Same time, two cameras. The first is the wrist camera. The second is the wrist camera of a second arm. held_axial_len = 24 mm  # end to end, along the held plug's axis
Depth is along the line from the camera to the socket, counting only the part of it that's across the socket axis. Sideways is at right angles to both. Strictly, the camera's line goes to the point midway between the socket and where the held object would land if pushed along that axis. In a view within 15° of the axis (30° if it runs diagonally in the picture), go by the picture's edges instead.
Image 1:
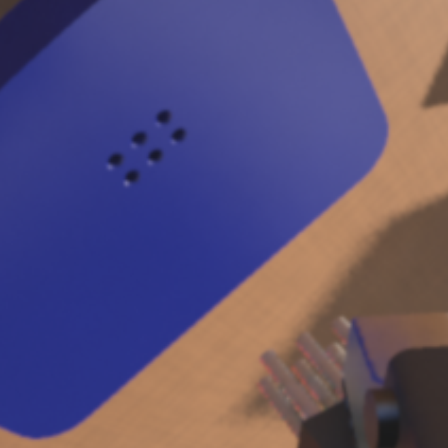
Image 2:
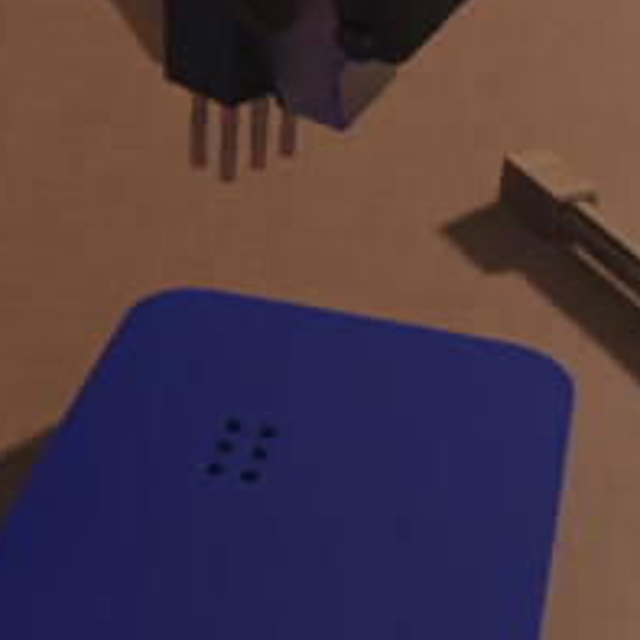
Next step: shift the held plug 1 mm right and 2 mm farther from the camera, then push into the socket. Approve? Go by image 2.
No. Roll the held plug 30 degrees counterclockwise, as seen from its back end. Then make that move, and slide it straight in.
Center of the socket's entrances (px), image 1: (147,148)
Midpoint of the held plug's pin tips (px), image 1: (300,352)
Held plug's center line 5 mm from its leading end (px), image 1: (324,380)
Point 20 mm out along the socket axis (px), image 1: (209,217)
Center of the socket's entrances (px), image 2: (240,449)
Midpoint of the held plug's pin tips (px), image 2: (242,159)
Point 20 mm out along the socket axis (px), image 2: (245,330)
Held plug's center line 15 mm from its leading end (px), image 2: (248,45)
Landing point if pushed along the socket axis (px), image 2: (230,458)
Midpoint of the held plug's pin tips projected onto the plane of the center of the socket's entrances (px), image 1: (133,155)
